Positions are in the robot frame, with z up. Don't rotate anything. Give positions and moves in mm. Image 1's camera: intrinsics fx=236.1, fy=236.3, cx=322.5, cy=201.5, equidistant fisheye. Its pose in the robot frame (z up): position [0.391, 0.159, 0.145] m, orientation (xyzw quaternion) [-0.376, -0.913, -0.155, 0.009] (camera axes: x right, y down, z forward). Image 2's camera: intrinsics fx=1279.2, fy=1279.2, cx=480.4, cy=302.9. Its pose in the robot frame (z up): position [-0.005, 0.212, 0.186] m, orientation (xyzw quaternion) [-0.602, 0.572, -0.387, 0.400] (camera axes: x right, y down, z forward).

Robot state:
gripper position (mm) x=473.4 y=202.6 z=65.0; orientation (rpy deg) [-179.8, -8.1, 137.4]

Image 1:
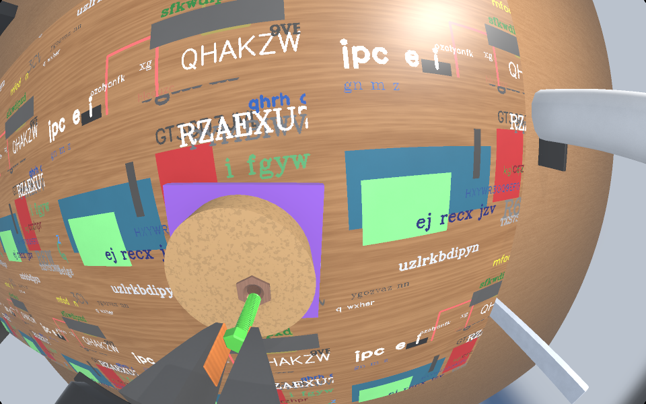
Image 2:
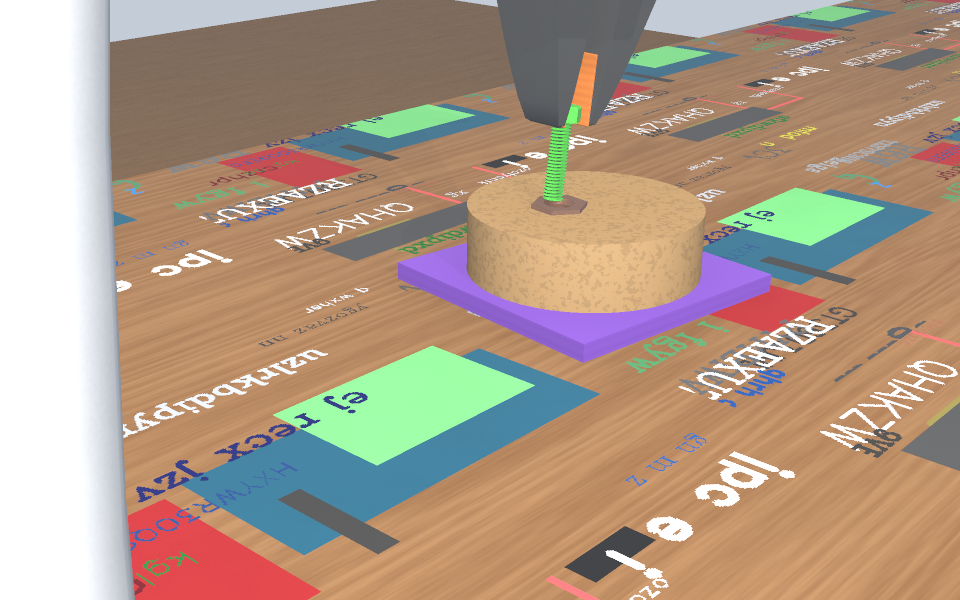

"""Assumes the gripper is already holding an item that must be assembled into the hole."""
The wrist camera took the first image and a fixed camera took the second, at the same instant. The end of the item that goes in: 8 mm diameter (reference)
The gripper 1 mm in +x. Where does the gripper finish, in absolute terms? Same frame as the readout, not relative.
x=474.4 y=202.6 z=65.0
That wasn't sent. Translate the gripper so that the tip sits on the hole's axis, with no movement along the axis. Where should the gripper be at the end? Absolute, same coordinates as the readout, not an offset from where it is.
x=471.2 y=200.0 z=65.0
